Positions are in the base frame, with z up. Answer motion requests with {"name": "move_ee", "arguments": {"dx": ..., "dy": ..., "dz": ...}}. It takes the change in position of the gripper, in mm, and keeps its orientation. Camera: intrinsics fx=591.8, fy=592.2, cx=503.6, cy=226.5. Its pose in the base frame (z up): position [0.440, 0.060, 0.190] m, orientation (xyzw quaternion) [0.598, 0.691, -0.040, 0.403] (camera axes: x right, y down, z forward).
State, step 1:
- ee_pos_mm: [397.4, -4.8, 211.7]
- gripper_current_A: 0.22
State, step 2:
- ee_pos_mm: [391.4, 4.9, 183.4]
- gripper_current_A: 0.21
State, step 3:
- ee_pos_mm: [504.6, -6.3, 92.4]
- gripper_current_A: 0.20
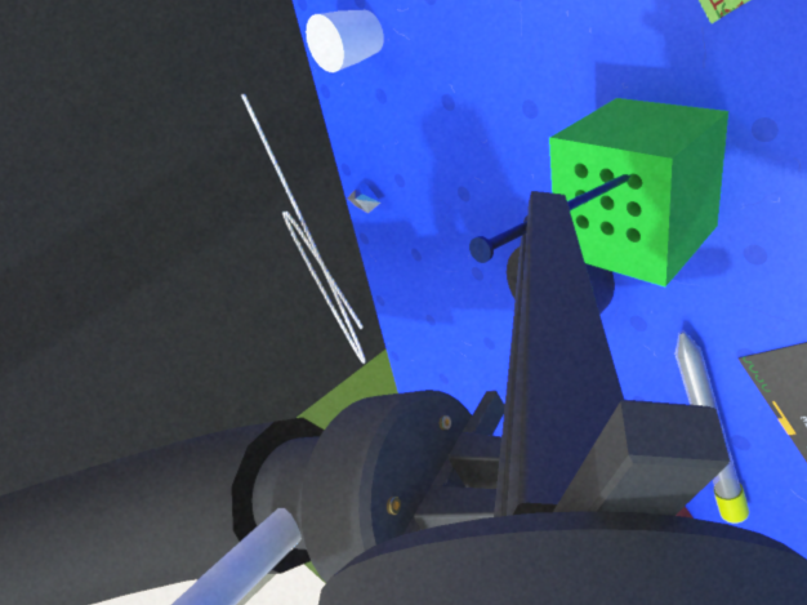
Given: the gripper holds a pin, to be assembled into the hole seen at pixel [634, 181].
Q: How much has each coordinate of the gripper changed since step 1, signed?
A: [107.2, -1.5, -119.3]

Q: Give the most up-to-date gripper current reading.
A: 0.20 A
